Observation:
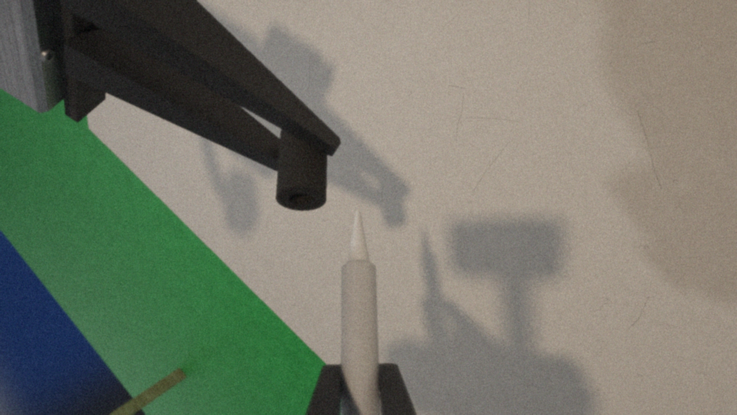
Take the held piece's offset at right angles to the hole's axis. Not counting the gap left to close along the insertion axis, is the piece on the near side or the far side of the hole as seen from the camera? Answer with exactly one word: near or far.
near
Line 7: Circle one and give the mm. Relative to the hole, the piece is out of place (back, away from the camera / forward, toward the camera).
Forward, toward the camera, 1.8 mm
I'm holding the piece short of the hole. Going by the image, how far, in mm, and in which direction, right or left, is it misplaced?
17.1 mm, right
